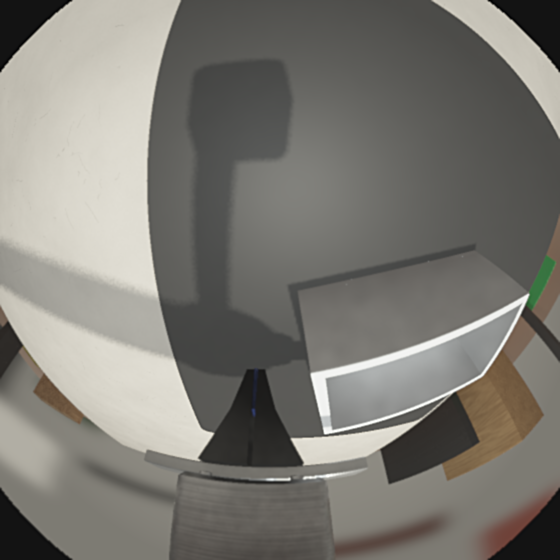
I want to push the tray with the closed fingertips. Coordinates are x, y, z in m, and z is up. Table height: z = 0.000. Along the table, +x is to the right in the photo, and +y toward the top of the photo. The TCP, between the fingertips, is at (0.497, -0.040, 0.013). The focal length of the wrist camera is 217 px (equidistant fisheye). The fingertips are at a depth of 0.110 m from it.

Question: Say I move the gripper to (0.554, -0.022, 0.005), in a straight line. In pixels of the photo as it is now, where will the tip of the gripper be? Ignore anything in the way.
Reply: (362, 334)

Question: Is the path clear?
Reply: No

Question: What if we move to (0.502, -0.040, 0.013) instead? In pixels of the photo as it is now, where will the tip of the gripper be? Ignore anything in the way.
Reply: (266, 372)

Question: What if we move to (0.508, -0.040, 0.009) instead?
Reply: (278, 366)

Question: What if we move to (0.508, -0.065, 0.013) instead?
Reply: (277, 394)
